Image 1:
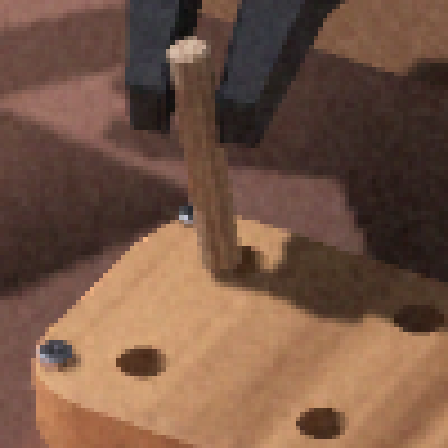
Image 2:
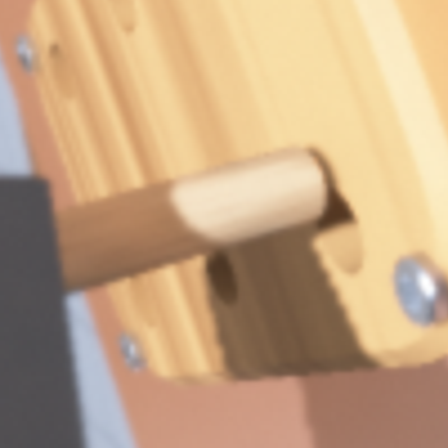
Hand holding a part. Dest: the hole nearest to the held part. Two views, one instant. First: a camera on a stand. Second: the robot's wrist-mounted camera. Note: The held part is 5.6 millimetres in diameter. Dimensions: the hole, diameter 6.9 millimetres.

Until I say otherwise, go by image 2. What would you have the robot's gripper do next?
Swing the part's tail end 2° down in the image and 7° away from the camera, pivoting on its tip. Shift the part 4.0 mm down in the image and 1.0 mm away from the camera. Then slide it straight in.
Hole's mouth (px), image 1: (243, 261)
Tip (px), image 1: (221, 264)
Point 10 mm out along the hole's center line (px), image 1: (243, 199)
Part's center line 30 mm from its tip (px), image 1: (192, 73)
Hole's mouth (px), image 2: (338, 230)
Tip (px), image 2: (308, 182)
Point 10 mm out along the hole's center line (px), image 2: (216, 274)
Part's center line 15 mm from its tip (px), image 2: (123, 235)
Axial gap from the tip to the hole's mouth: 1.5 mm
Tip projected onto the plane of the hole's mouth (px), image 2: (326, 176)
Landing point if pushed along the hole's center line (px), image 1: (221, 273)
